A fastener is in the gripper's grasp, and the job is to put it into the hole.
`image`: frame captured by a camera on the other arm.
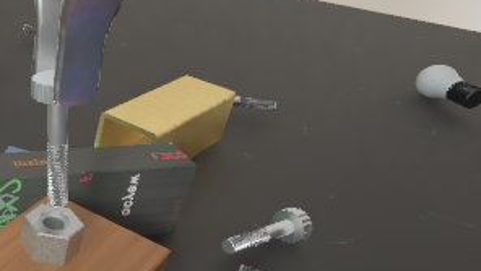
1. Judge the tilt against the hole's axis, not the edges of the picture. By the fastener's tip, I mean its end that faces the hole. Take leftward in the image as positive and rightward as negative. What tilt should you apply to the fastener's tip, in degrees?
9°

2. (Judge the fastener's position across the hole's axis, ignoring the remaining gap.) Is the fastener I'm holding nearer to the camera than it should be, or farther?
It's farther than it should be.

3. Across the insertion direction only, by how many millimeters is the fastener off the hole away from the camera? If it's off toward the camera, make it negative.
+4.7 mm
